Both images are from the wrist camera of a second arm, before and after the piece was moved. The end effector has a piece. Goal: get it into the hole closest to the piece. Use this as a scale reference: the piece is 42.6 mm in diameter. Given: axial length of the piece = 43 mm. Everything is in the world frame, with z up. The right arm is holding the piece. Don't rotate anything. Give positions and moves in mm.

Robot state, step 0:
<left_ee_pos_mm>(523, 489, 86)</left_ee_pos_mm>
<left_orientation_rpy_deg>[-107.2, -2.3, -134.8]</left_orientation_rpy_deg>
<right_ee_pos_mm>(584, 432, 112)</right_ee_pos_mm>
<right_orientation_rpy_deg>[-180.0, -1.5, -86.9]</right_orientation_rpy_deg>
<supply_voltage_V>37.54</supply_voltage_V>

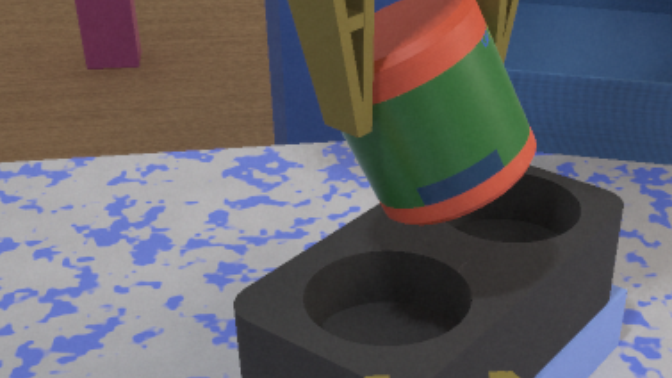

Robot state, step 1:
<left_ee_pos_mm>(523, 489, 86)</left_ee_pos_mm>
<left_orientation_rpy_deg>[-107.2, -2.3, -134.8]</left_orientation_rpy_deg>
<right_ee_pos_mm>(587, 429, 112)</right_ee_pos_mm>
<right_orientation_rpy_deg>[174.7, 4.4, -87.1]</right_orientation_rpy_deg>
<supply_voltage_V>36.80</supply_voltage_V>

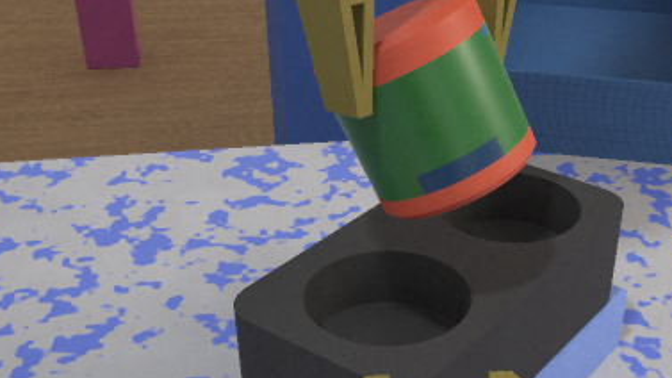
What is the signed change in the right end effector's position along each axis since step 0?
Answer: (3, -3, 0)
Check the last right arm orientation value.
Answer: [174.7, 4.4, -87.1]
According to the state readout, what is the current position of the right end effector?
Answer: (587, 429, 112)
